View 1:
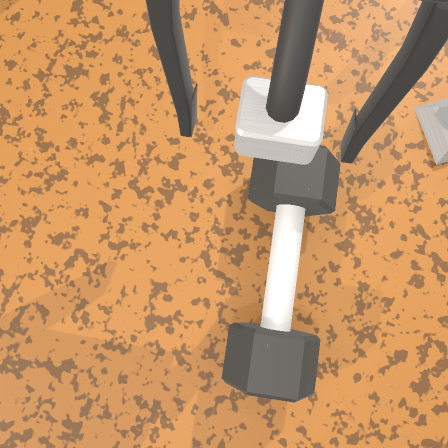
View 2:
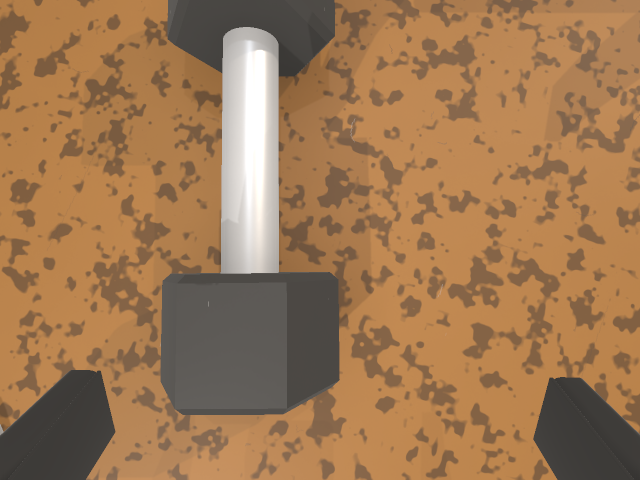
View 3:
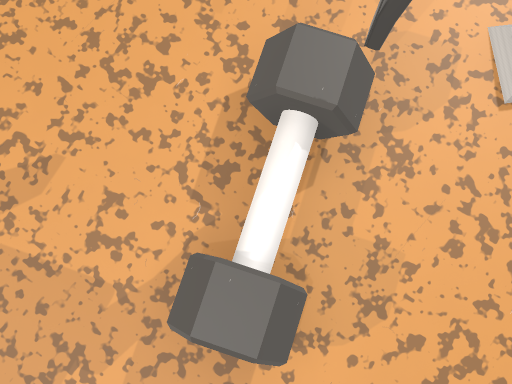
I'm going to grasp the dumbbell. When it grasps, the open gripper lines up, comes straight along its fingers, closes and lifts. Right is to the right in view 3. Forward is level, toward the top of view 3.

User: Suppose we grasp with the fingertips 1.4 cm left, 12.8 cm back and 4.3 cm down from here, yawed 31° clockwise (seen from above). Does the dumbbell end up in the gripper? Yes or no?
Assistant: No
